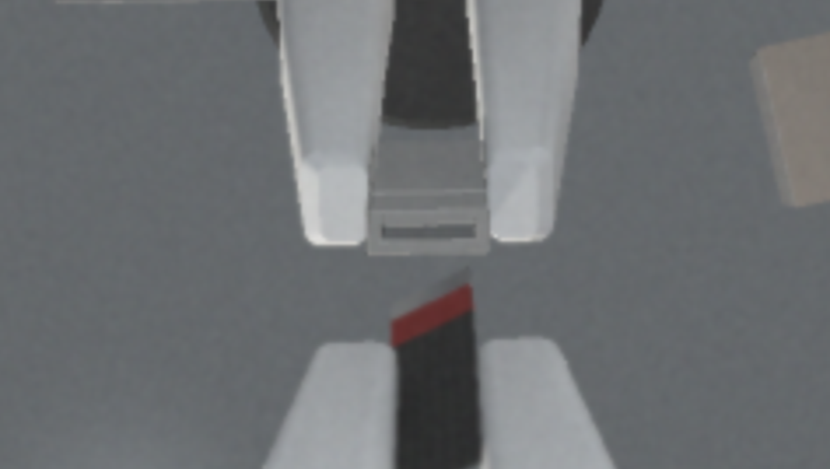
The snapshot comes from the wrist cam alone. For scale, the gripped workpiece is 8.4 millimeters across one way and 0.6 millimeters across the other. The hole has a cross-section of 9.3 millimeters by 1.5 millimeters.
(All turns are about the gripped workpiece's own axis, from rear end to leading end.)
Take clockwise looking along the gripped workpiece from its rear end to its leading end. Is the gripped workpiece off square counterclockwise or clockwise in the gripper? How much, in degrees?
counterclockwise, 26°
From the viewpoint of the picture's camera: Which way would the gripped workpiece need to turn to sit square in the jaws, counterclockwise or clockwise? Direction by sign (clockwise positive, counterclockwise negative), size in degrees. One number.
26
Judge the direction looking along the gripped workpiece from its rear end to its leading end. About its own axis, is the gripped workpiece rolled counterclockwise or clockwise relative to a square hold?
counterclockwise
